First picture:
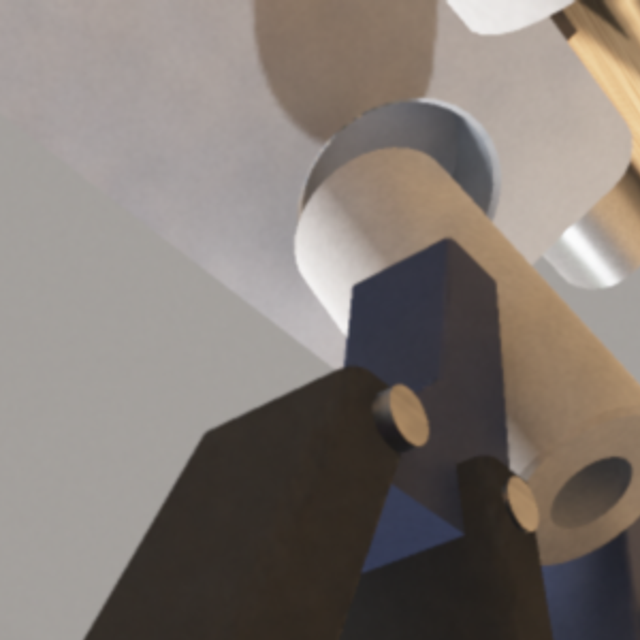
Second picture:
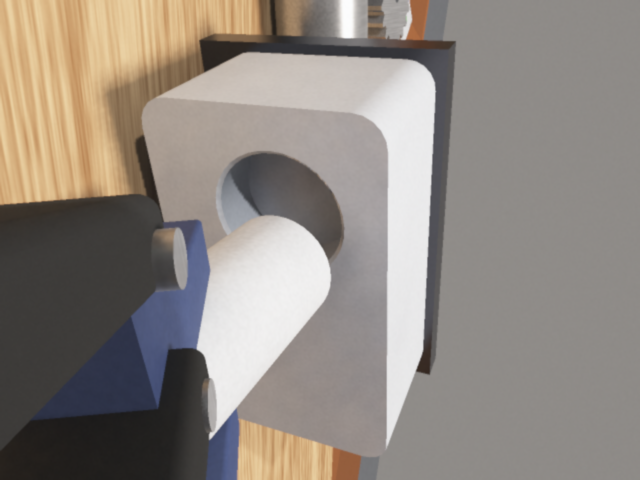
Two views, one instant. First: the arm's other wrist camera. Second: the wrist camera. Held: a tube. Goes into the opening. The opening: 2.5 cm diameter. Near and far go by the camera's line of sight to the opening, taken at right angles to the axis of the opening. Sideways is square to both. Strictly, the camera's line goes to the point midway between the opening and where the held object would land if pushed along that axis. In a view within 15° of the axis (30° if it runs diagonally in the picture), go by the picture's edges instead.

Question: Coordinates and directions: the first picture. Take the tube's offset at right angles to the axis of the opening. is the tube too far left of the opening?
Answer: yes
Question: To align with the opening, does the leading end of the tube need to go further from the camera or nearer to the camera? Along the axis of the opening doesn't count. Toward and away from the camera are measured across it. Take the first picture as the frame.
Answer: further
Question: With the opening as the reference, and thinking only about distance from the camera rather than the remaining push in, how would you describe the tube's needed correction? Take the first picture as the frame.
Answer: Further from the camera
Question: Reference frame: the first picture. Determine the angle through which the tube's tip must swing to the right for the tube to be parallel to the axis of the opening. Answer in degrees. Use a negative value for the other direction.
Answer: 1
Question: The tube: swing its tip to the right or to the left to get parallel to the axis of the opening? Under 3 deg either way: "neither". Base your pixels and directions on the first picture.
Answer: neither
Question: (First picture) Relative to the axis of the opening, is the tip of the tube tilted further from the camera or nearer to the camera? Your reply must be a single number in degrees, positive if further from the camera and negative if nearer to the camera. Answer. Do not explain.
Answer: -8
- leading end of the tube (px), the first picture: x=376, y=227
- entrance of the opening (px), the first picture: x=402, y=204
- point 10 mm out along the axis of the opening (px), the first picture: x=434, y=244
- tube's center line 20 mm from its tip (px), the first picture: x=460, y=331
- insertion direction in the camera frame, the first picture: [-0.41, -0.63, 0.66]
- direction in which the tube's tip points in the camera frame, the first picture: [-0.48, -0.68, 0.56]
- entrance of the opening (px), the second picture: x=277, y=217
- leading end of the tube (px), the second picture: x=278, y=267
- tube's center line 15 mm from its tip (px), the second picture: x=235, y=307
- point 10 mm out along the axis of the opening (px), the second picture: x=252, y=244
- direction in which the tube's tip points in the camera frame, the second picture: [0.39, -0.38, 0.84]
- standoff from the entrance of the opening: 7.6 mm
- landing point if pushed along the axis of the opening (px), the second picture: x=296, y=246
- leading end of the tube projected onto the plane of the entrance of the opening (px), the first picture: x=353, y=196
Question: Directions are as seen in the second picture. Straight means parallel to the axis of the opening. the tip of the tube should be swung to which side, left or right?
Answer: left
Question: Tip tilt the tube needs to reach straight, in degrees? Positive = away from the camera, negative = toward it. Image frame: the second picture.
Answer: -6°
